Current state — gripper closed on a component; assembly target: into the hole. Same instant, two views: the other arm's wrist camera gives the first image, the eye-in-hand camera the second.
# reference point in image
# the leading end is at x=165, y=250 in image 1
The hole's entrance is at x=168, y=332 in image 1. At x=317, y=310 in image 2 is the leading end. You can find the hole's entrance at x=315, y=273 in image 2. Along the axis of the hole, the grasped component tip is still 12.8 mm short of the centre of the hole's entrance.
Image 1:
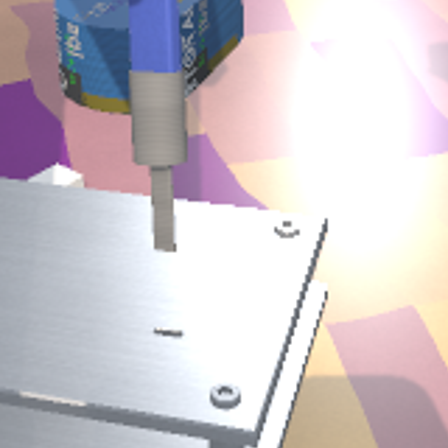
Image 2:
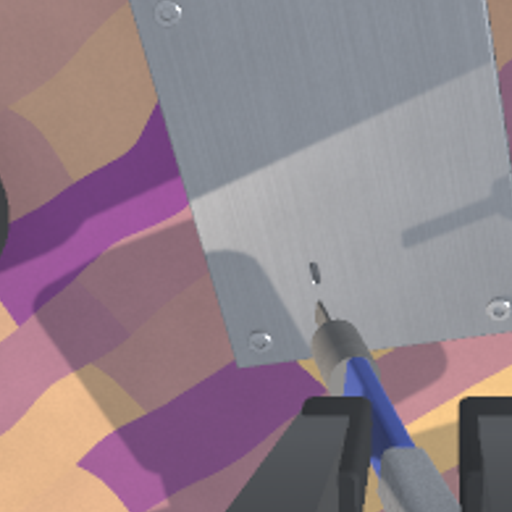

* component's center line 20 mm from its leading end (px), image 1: x=158, y=111
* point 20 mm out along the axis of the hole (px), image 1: x=162, y=214
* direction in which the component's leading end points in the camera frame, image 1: [0.05, 1.00, 0.05]
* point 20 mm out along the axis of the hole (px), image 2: x=302, y=340
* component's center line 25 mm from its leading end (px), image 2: x=353, y=379
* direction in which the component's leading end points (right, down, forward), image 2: [-0.29, -0.32, 0.90]
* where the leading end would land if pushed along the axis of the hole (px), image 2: x=325, y=269
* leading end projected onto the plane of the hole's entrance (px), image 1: x=168, y=324

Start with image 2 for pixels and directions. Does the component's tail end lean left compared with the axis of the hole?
no

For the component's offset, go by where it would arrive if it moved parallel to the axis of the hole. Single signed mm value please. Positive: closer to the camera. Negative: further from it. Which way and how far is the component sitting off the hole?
1.1

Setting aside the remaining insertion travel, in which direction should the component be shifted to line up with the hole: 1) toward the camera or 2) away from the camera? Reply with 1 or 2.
2

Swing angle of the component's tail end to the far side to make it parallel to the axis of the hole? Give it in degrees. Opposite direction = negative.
12

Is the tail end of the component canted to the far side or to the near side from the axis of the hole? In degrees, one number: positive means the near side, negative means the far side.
12

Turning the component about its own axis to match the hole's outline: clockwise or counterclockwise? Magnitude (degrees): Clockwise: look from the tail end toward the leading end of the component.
Unclear from this view: somewhere between 6° counterclockwise and 35° counterclockwise. I'd look again from closer, or from another side.

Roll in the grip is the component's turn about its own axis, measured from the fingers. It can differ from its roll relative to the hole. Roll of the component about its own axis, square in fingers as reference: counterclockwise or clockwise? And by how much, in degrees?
Hard to tell from this view: somewhere between 26° clockwise and 4° counterclockwise. A closer look or another angle would help.

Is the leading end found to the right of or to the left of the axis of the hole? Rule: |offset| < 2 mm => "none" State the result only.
none

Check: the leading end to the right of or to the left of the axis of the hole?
right
